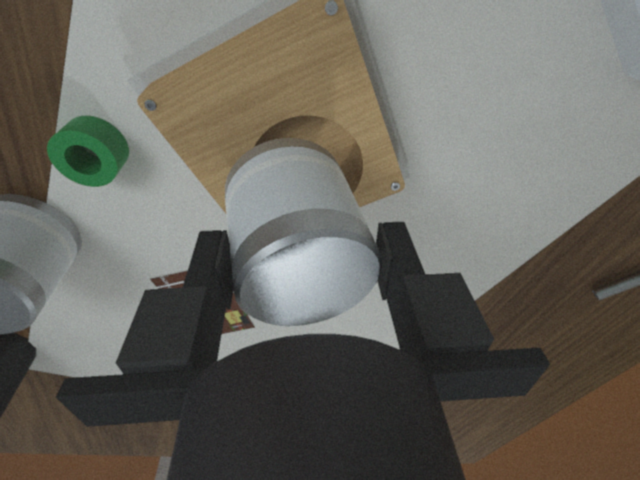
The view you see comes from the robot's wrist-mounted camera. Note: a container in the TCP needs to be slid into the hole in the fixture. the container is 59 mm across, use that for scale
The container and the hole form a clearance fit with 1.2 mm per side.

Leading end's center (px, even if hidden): (284, 188)
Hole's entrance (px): (306, 170)
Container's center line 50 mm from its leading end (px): (305, 262)
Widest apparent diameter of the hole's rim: 113 px
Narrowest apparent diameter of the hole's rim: 100 px
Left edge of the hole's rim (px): (250, 171)
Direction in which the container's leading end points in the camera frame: [-0.24, -0.71, 0.66]
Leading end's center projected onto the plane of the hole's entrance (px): (284, 171)
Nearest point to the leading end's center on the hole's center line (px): (308, 187)
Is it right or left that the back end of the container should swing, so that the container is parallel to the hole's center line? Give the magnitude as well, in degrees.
Left, 10°
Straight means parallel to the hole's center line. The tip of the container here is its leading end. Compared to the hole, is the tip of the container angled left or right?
Left.
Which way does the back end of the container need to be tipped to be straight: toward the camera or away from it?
The back end needs to be tipped toward the camera.
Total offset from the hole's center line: 11.9 mm
